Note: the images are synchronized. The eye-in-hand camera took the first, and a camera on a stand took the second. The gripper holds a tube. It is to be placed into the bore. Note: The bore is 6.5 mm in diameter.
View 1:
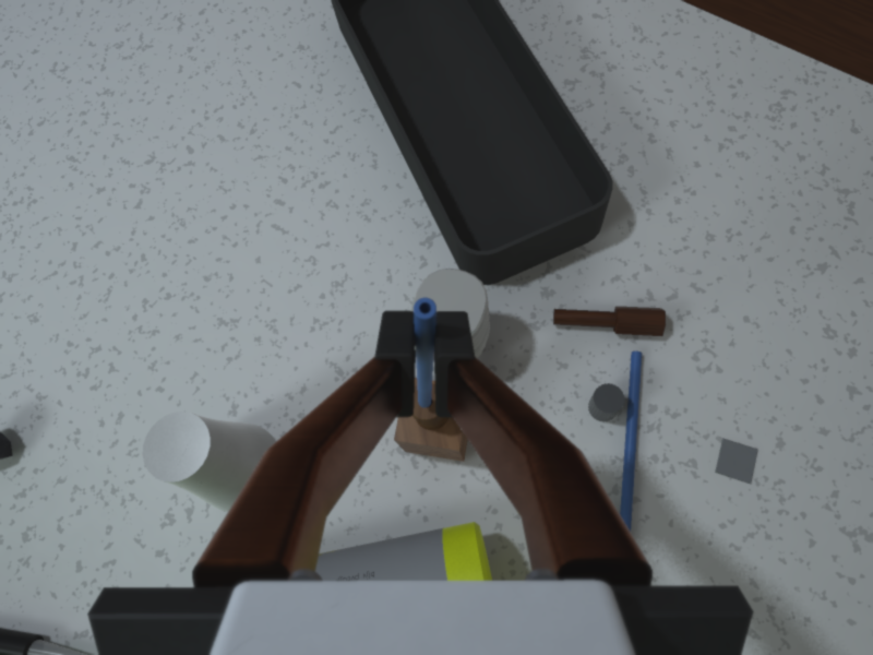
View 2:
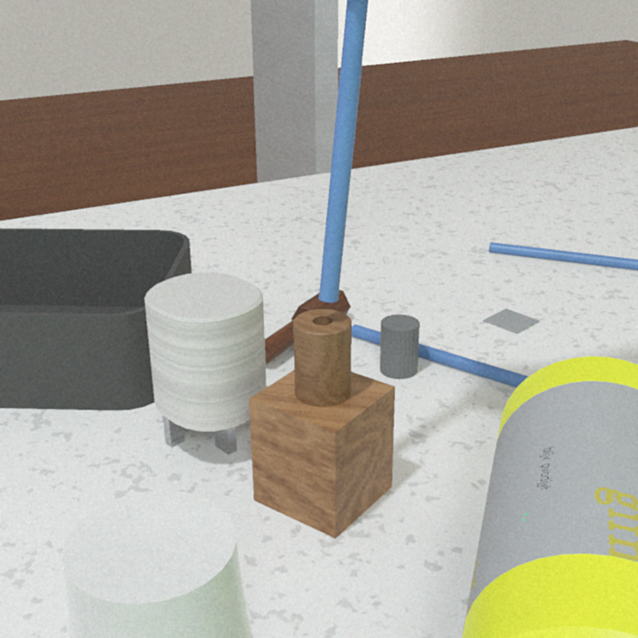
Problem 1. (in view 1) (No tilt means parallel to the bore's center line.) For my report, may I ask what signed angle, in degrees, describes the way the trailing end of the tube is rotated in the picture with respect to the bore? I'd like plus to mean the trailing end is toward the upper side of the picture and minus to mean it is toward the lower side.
-2.6°
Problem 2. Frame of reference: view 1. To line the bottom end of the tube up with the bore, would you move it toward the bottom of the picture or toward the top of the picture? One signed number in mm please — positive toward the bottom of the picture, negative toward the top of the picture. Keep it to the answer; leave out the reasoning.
-2
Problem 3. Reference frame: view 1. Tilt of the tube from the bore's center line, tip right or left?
Left
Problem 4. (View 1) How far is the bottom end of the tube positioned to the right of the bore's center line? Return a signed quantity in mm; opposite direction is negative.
0
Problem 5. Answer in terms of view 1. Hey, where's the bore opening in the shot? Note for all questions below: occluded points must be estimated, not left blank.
(425, 401)
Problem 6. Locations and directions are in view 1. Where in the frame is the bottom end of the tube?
(424, 401)
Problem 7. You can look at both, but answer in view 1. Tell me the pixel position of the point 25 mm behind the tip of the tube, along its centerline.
(424, 390)
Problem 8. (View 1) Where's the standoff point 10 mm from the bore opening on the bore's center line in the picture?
(423, 396)
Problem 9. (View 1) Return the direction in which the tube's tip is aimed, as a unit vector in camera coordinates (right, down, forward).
[-0.02, 0.30, 0.95]
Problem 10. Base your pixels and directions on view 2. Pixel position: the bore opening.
(322, 320)
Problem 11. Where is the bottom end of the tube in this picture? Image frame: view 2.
(328, 299)
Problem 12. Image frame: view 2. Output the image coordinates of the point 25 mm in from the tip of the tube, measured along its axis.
(336, 220)
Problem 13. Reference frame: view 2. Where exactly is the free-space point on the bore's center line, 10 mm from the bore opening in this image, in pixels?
(322, 291)
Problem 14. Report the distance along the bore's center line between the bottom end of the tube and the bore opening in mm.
8 mm
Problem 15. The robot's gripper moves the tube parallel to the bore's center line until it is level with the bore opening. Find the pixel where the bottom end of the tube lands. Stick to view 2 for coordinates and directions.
(328, 321)
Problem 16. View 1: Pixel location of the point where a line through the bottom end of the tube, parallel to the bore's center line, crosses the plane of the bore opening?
(426, 405)
